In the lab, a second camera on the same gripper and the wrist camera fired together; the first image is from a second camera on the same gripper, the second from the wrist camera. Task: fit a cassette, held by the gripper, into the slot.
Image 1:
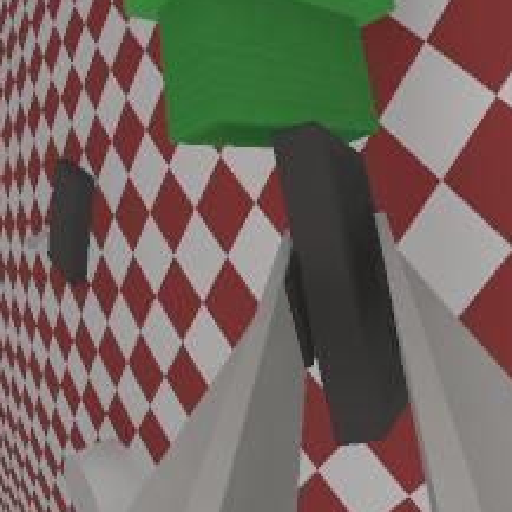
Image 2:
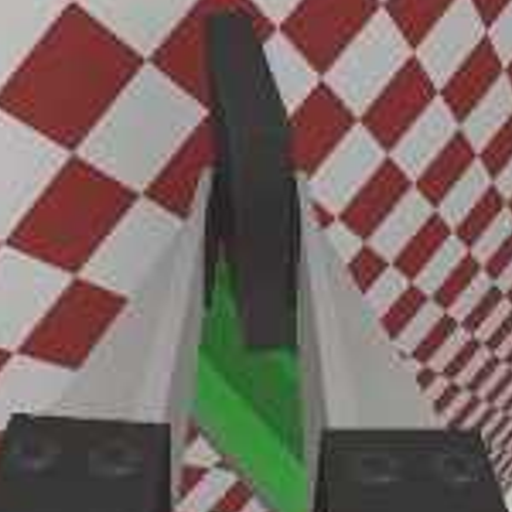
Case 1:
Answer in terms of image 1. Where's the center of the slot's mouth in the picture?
(282, 137)
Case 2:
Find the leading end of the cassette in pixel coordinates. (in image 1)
(322, 144)
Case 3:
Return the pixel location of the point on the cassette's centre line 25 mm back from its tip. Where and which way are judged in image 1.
(344, 247)
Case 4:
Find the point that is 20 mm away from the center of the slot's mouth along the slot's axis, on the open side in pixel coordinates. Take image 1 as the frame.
(296, 226)
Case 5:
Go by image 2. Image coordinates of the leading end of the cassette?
(251, 285)
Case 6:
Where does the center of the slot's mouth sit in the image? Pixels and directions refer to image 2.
(283, 318)
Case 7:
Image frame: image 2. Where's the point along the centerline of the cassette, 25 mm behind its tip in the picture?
(248, 213)
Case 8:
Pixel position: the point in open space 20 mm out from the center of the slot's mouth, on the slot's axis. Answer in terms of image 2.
(288, 260)
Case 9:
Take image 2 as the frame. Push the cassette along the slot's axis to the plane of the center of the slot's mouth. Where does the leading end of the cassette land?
(251, 288)
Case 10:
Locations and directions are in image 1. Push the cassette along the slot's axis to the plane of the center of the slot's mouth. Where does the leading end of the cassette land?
(321, 139)
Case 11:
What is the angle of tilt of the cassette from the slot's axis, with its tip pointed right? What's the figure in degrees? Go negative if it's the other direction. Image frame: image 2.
2
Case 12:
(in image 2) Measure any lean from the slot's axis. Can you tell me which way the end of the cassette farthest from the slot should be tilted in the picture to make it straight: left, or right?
Right
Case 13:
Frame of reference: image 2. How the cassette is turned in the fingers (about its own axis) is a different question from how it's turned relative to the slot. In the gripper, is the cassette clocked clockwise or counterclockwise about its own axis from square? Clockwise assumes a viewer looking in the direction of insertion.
counterclockwise
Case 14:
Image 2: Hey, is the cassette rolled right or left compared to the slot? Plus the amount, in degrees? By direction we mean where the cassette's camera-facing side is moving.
left, 27°
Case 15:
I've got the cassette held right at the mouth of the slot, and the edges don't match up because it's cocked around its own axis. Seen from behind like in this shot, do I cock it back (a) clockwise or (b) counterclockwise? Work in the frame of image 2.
b
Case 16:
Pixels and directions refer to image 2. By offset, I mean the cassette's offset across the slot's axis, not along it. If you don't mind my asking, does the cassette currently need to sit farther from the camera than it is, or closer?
closer
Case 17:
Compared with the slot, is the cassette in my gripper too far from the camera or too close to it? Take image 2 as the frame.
It's too far from the camera.
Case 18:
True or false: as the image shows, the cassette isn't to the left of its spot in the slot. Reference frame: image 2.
False
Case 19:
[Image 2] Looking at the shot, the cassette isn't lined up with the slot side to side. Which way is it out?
Left
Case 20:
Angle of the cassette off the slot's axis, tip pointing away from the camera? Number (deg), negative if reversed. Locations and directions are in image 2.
3
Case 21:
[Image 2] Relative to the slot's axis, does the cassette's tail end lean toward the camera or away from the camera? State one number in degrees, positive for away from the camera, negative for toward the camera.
-3
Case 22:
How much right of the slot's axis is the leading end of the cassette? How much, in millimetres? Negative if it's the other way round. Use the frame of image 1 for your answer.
8.8
